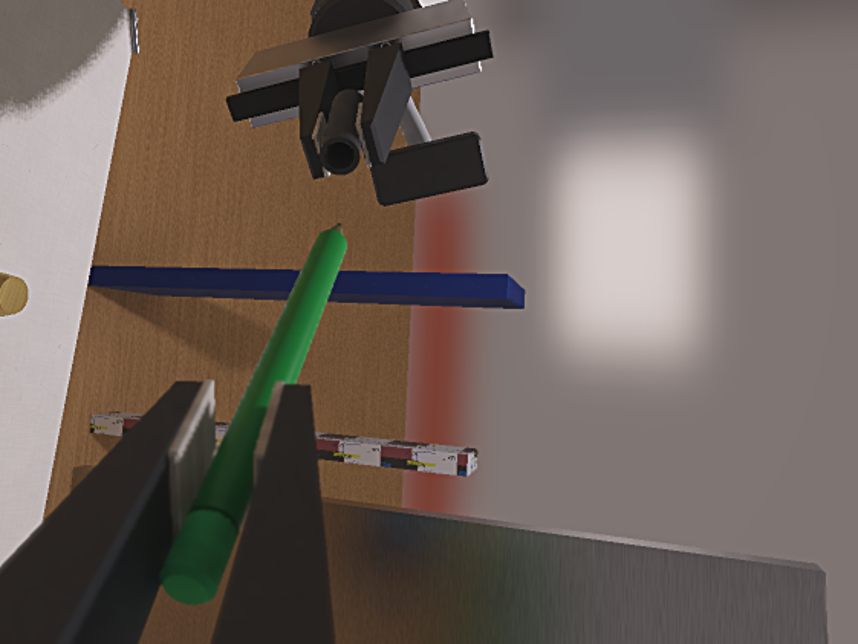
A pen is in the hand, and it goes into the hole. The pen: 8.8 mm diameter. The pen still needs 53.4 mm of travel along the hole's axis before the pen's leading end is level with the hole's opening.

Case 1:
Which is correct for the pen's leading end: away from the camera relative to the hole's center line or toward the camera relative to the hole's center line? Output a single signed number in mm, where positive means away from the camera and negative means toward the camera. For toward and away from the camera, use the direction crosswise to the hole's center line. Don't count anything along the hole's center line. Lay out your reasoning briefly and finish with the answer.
Leading end at [339, 224], hole at [339, 156]
Gap along the axis ≈ 53.4 mm
Pushed straight in, it lands at [351, 153]
Its miss has a component of 4.6 px toward the camera
Scale that way ≈ 2.66 px/mm
Offset = 4.6 / 2.66 = 1.7 mm
Answer: -1.7
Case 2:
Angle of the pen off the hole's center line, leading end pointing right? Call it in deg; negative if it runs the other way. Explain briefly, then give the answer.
Leading end at [339, 224]
50 mm back along its center line: [296, 326]
If it were straight, that would be at [322, 328]
The difference has a component of 26.3 px left
At about 4.47 px/mm, that's 26.3 / 4.47 = 5.9 mm
Its rear end leans asin(5.9 / 50) = 7° that way, so its leading end points right
Answer: 7
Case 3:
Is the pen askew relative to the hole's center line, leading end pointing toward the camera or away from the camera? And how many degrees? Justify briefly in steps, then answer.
Leading end at [339, 224]
50 mm back along its center line: [296, 326]
If it were straight, that would be at [322, 328]
The difference has a component of 3.7 px away from the camera
At about 3.62 px/mm, that's 3.7 / 3.62 = 1.0 mm
Its rear end leans asin(1.0 / 50) = 1° that way, so its leading end points toward the camera
Answer: toward, 1°
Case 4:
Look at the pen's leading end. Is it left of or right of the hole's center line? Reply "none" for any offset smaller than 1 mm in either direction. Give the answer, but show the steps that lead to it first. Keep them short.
Leading end at [339, 224], hole at [339, 156]
Gap along the axis ≈ 53.4 mm
Pushed straight in, it lands at [351, 153]
Its miss has a component of 10.7 px right
Scale that way ≈ 2.85 px/mm
Offset = 10.7 / 2.85 = 3.8 mm
Answer: right
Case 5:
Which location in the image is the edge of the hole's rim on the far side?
[337, 169]
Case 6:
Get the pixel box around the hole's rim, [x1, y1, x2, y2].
[325, 142, 354, 169]
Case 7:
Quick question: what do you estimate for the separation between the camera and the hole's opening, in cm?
25.1 cm
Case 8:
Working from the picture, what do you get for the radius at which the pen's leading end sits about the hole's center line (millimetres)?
4.1 mm
